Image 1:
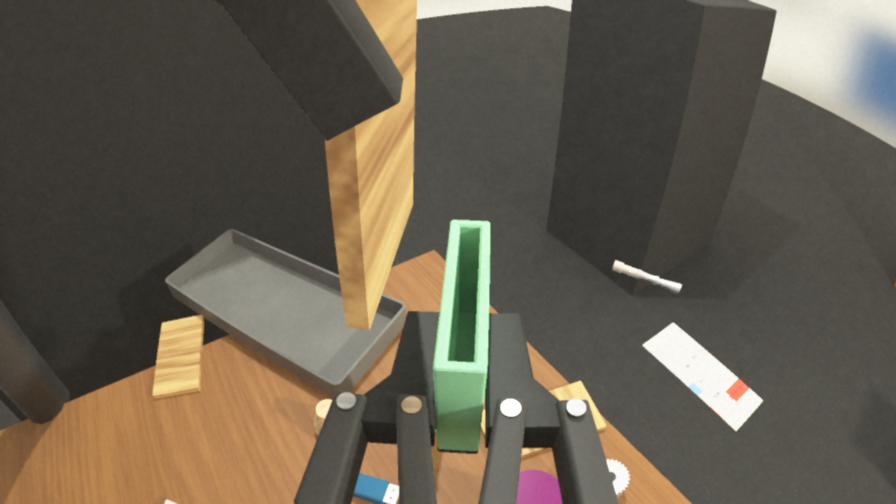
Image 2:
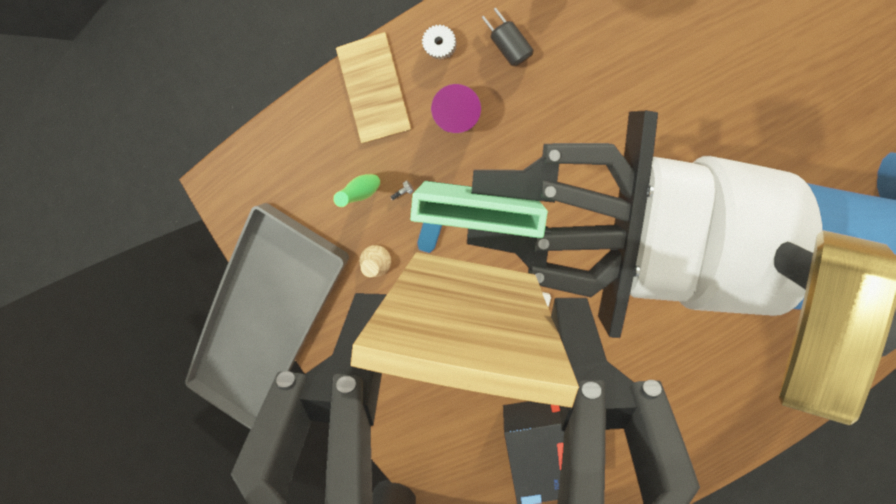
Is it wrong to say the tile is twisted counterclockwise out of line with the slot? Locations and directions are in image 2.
Yes
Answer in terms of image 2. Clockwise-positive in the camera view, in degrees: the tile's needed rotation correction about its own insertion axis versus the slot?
-3°
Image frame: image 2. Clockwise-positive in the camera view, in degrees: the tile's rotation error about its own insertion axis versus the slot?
3°
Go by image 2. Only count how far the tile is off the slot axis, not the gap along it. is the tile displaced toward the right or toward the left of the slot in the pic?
toward the left
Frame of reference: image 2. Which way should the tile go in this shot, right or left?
It should go right.
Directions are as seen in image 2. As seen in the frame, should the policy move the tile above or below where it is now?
Above
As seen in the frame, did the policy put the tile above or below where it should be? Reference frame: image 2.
Below
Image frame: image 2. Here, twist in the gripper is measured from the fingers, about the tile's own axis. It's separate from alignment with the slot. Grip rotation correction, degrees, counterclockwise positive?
+10°
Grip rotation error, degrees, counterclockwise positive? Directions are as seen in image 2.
-10°
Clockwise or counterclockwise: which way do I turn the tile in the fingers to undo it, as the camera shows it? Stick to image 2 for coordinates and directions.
counterclockwise
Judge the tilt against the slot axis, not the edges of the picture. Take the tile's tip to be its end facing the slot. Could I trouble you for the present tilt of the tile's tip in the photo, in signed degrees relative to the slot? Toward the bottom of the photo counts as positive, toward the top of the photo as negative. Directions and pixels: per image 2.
+3°
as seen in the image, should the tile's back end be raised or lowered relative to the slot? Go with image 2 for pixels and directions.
it should be lowered.
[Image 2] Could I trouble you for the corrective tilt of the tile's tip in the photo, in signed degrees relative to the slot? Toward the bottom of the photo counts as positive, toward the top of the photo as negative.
-3°
